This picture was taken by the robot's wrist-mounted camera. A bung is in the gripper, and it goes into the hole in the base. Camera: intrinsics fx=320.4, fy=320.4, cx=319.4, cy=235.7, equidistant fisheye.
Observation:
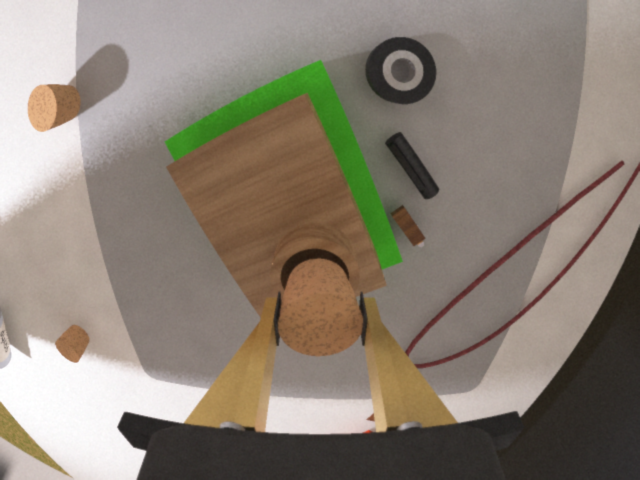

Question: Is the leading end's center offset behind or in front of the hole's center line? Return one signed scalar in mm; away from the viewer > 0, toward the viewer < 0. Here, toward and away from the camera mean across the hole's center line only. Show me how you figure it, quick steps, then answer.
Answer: Leading end at (317, 284), hole at (314, 278)
Gap along the axis ≈ 0.7 mm
Pushed straight in, it lands at (317, 283)
Its miss has a component of 4.3 px away from the viewer
Scale that way ≈ 2.14 px/mm
Offset = 4.3 / 2.14 = 2.0 mm
Final answer: 2.0
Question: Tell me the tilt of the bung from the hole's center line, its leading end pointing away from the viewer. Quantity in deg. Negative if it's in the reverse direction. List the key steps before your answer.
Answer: Leading end at (317, 284)
20 mm back along its center line: (320, 318)
If it were straight, that would be at (317, 318)
The difference has a component of 0.2 px toward the viewer
At about 2.24 px/mm, that's 0.2 / 2.24 = 0.1 mm
Its tail end leans asin(0.1 / 20) = 0° that way
Final answer: 0
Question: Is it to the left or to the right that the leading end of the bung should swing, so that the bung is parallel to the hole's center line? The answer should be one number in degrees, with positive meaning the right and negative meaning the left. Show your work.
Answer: Leading end at (317, 284)
20 mm back along its center line: (320, 318)
If it were straight, that would be at (317, 318)
The difference has a component of 2.9 px to the right
At about 3.0 px/mm, that's 2.9 / 3.0 = 1.0 mm
Its tail end leans asin(1.0 / 20) = 3° that way, so its leading end points to the left
Final answer: 3
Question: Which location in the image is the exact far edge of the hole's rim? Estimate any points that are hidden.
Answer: (314, 305)
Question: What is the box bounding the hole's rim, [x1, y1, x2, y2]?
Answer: [280, 248, 349, 305]
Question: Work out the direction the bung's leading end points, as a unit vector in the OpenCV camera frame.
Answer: [-0.05, -0.44, 0.90]
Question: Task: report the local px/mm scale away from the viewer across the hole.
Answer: 2.2
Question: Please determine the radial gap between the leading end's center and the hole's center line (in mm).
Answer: 2.3 mm
